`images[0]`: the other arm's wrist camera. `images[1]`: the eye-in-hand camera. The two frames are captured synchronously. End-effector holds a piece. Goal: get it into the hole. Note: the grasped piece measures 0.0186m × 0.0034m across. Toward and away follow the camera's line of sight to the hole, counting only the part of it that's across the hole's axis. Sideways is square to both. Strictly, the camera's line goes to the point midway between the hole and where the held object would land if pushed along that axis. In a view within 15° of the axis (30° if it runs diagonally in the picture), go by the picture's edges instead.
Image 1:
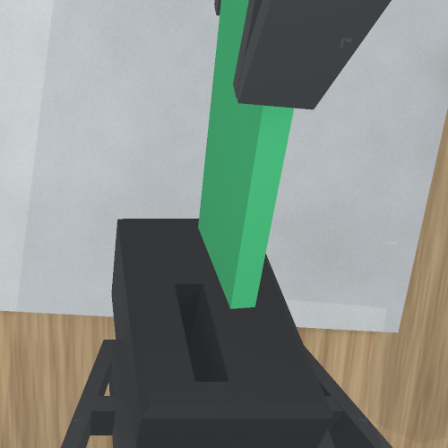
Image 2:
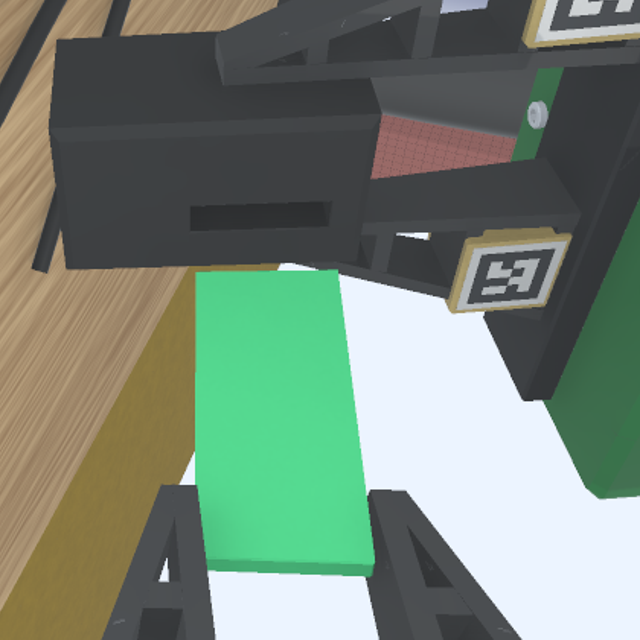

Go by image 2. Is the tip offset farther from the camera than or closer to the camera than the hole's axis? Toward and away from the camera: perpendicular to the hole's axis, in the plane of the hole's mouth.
closer
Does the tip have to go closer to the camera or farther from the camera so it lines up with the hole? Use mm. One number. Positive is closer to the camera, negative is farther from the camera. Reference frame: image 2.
-1.8
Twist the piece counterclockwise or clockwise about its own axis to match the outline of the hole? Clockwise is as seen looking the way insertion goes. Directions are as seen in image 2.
clockwise
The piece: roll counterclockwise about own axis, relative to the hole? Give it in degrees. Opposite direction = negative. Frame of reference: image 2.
2
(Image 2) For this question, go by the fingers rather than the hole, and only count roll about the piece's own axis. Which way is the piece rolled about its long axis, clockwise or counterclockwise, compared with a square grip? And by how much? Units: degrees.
9 degrees counterclockwise
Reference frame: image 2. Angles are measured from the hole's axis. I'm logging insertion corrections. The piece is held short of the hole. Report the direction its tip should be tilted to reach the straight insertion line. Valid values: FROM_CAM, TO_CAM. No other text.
FROM_CAM
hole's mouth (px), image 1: [199, 327]
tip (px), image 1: [223, 264]
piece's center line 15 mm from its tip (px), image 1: [235, 181]
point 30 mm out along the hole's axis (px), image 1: [234, 182]
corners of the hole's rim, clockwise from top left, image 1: [174, 282], [202, 282], [228, 380], [195, 380]
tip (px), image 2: [265, 278]
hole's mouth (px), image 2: [260, 217]
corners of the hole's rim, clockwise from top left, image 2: [190, 207], [332, 201], [328, 227], [190, 232]
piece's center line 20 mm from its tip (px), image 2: [273, 404]
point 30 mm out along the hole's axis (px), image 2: [285, 380]
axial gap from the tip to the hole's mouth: 14.0 mm
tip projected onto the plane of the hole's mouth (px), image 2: [255, 208]
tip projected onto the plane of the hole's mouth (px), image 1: [208, 324]
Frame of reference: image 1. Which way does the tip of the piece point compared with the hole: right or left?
Right
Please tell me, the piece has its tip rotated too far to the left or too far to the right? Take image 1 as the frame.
Too far to the right.
